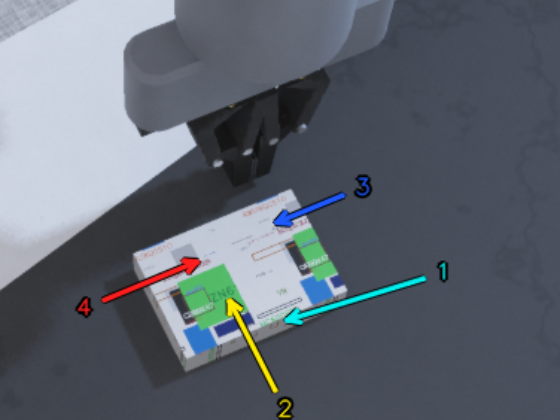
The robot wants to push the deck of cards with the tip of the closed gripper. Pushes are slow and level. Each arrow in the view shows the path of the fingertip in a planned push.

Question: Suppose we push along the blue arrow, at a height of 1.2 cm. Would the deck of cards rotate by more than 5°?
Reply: Yes.
